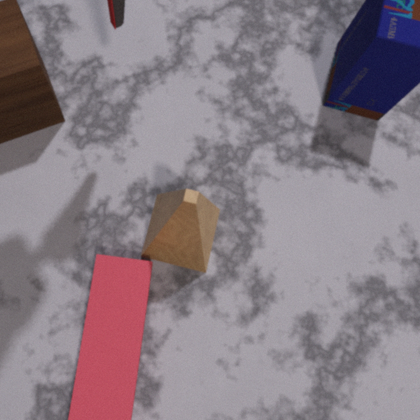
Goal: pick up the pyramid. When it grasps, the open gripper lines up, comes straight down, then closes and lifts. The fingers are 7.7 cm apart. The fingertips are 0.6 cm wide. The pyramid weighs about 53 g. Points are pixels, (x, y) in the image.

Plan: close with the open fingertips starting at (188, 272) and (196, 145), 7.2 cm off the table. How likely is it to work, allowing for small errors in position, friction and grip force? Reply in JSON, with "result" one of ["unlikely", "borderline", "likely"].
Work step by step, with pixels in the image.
Way in: clear.
The fingers overlap it by 2.2 cm from their tips.
Width at the pads: 1.7 cm
Once gripped, the pads press on it about 15° from head-on.
Weight: about 53 g
Center of mass: (183, 224), 0.3 cm horizontally from the middle of where it's gripped
The pads can hold that.
Answer: {"result": "likely"}
